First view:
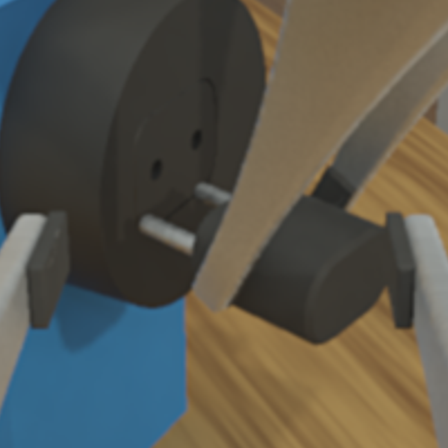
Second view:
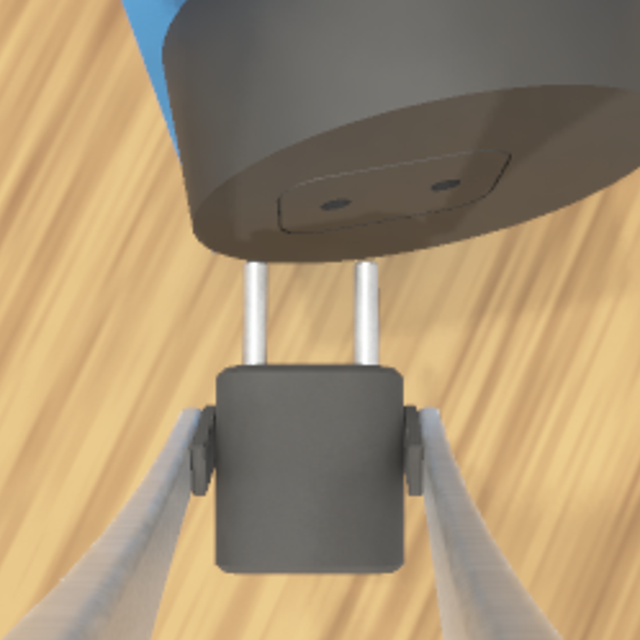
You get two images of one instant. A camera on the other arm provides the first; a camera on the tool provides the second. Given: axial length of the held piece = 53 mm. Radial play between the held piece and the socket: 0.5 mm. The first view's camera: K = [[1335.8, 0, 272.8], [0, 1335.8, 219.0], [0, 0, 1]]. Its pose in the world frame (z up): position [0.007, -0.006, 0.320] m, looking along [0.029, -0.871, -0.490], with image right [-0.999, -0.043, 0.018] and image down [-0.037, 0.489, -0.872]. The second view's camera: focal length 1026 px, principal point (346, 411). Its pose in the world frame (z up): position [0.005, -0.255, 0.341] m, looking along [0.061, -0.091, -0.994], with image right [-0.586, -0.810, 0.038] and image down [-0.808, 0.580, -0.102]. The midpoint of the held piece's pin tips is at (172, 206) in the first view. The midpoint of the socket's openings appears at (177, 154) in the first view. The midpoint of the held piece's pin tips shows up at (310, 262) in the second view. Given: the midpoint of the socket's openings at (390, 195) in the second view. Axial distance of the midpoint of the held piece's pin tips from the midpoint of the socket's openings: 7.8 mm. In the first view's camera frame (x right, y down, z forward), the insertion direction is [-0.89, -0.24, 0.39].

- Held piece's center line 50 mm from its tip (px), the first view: (344, 282)
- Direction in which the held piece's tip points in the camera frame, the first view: [-0.78, -0.34, 0.52]
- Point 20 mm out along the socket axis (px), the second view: (413, 309)
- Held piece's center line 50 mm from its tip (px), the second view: (309, 554)
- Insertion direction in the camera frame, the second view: [-0.19, -0.98, 0.09]
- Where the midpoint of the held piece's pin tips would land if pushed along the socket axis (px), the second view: (302, 219)
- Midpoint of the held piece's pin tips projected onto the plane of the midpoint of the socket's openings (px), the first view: (144, 198)

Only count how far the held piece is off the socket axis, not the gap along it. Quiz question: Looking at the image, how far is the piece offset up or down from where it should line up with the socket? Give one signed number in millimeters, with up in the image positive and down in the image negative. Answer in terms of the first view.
-12.4 mm

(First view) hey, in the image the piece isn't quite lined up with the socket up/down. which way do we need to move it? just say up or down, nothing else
up

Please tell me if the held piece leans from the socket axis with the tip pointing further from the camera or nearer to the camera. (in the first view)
Further

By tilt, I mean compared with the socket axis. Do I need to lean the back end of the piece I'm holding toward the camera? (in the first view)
No.

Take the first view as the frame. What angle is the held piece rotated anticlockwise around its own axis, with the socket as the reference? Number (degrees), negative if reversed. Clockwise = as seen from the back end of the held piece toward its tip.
2

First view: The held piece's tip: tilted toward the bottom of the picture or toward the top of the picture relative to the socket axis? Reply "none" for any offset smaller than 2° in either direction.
Up

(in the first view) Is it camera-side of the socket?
Yes.

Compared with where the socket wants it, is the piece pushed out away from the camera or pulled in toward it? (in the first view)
Pulled in
